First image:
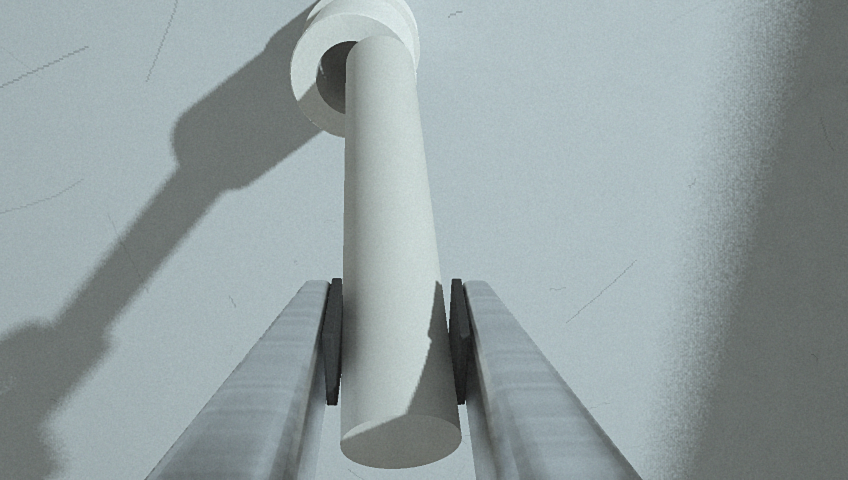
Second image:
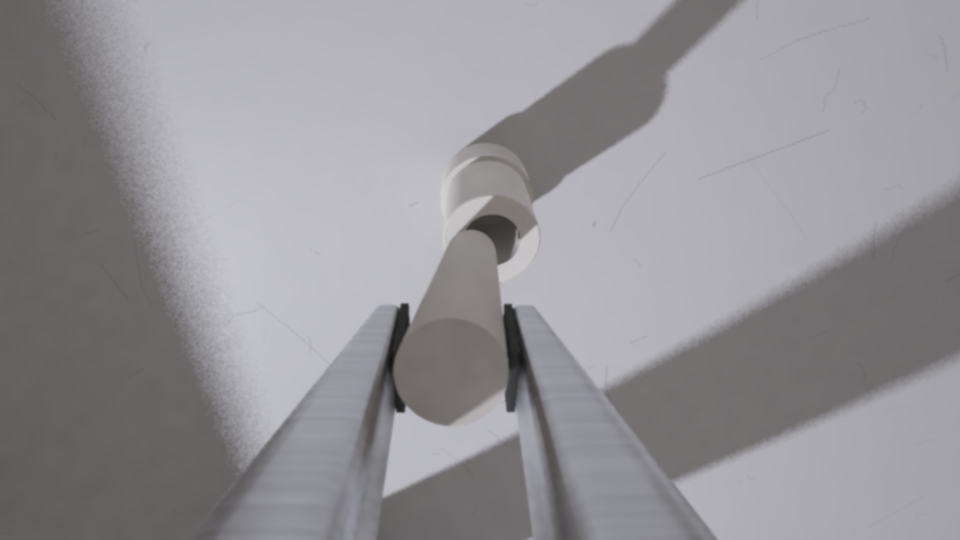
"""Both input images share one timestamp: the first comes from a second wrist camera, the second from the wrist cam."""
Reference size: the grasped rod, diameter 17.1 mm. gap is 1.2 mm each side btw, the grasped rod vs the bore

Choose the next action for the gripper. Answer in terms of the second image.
Tilt the grasped rod's rear end 18 deg away from the camera, pivoting on its tip. Shift the grasped rod 7.5 mm right and 3.4 mm towards the camera. Then push it straight in.
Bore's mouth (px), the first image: (353, 79)
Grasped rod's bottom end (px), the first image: (379, 66)
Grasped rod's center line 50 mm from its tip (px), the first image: (387, 199)
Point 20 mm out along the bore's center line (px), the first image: (347, 101)
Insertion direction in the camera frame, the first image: [-0.04, -0.49, 0.87]
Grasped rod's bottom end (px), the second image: (470, 255)
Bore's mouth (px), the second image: (491, 240)
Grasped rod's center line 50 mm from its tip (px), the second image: (464, 290)
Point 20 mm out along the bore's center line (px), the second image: (495, 269)
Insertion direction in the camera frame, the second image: [-0.04, -0.49, 0.87]
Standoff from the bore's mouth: 2.7 mm
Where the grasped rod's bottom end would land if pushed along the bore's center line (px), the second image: (470, 251)
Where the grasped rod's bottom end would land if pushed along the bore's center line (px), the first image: (380, 64)
